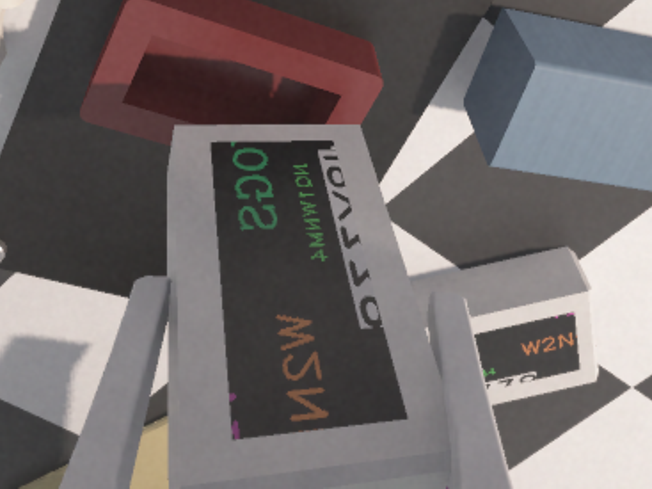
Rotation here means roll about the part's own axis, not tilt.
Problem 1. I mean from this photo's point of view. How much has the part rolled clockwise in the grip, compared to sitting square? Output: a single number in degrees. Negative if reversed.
9
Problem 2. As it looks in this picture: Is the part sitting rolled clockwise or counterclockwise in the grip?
Clockwise
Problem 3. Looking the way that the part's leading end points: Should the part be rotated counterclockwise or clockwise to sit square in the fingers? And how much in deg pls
9 deg counterclockwise
